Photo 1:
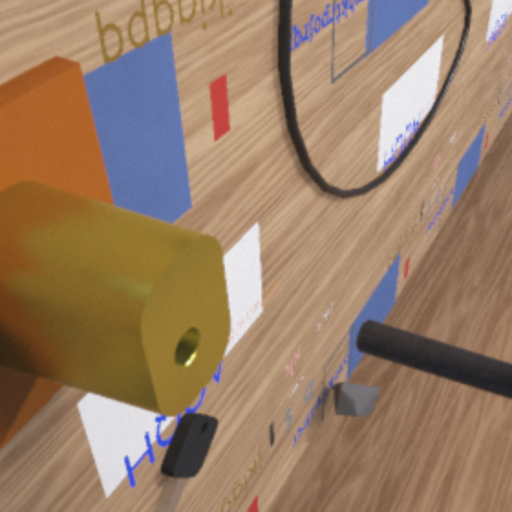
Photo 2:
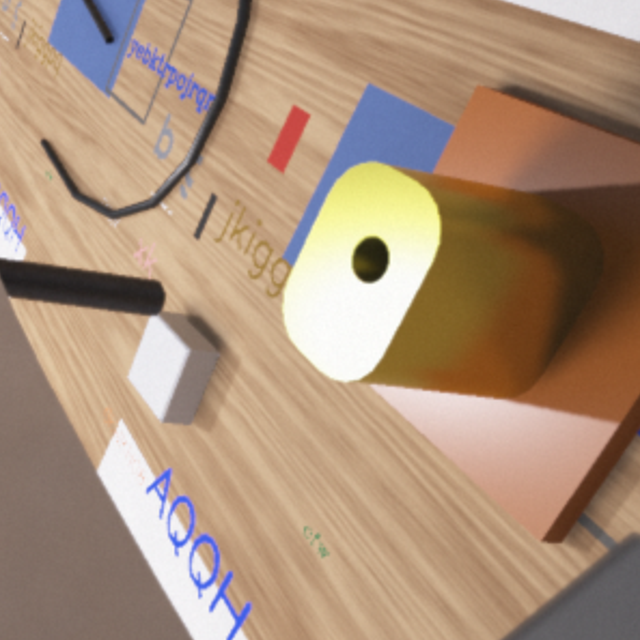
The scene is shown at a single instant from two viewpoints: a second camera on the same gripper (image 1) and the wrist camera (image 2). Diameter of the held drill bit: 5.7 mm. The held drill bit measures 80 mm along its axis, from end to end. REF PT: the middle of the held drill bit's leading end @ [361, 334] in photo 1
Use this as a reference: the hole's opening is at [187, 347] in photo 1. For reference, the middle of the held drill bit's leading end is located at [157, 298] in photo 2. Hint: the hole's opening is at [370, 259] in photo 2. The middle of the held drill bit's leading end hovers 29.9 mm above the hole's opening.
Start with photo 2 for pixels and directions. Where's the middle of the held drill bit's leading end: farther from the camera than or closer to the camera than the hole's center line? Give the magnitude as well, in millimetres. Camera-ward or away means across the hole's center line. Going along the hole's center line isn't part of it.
Farther, 8.4 mm
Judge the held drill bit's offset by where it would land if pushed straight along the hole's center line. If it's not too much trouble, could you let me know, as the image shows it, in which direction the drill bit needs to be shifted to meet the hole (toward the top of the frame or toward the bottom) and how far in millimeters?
Toward the top of the frame, 10.8 mm
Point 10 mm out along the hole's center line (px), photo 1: [242, 364]
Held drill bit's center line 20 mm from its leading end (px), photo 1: [476, 370]
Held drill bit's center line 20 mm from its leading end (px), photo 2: [37, 281]
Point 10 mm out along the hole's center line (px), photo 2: [315, 250]
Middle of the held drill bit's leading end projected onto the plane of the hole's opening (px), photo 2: [321, 321]
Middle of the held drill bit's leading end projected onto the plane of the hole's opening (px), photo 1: [188, 280]
